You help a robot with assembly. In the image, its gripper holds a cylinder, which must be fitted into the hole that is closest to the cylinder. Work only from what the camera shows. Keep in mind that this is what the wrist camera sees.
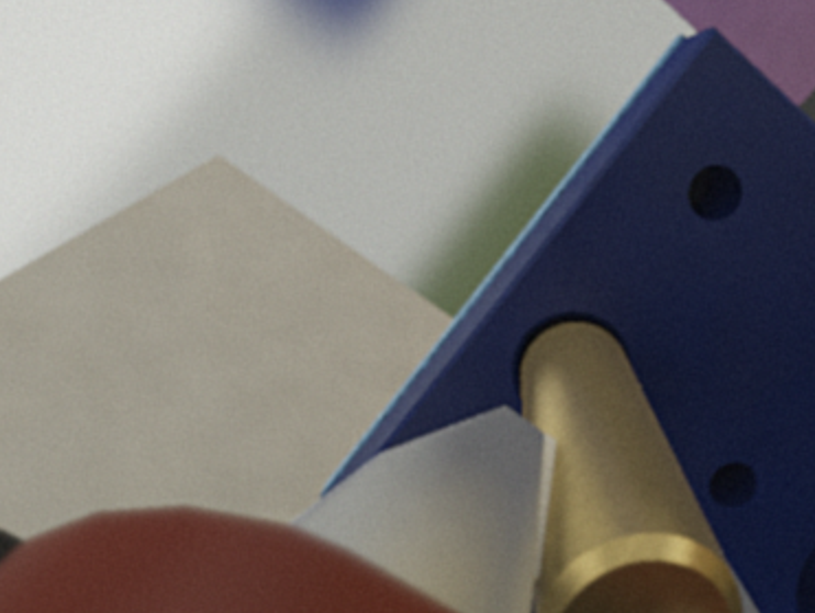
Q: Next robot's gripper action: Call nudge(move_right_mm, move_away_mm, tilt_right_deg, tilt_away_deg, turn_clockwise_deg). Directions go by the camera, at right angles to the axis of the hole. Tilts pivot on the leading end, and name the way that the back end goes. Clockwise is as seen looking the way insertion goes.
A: nudge(-0.3, -0.4, 0, 0, 0)
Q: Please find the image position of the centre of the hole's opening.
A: (572, 369)
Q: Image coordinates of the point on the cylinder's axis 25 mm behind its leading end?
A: (584, 411)
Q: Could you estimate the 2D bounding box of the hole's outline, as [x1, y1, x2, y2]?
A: [517, 316, 625, 419]
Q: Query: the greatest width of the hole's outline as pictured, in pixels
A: 109 px
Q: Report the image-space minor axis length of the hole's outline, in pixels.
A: 102 px
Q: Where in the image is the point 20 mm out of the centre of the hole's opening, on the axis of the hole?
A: (580, 400)
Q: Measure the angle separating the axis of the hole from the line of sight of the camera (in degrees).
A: 20.0°
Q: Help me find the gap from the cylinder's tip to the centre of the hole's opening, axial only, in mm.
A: 0.5 mm
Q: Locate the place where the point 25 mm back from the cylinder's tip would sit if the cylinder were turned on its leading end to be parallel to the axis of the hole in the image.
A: (584, 411)
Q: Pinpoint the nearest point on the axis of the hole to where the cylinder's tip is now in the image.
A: (572, 369)
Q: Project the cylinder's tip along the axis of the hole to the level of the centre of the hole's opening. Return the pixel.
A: (573, 370)
